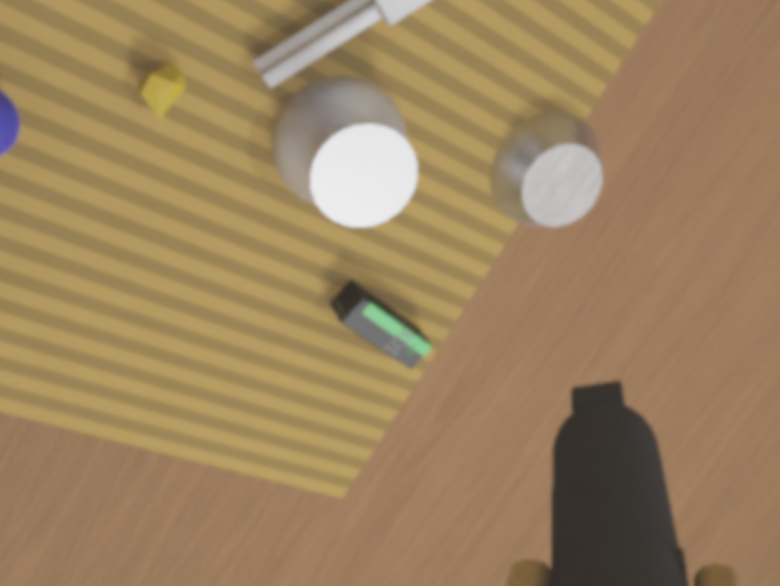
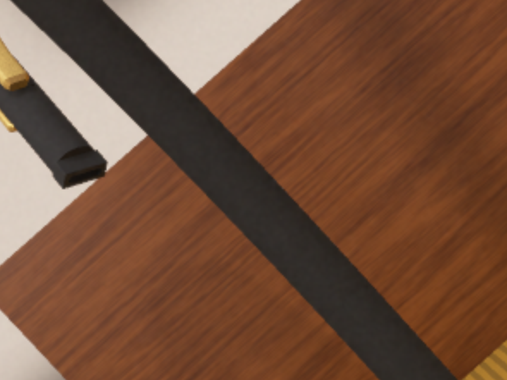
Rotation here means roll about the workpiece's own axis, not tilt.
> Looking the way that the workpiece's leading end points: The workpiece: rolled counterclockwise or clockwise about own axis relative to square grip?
Counterclockwise

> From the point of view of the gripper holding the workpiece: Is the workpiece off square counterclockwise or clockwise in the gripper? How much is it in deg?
Counterclockwise, 9°

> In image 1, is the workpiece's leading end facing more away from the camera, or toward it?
Away

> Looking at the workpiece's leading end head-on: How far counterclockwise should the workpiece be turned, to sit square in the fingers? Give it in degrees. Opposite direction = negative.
9
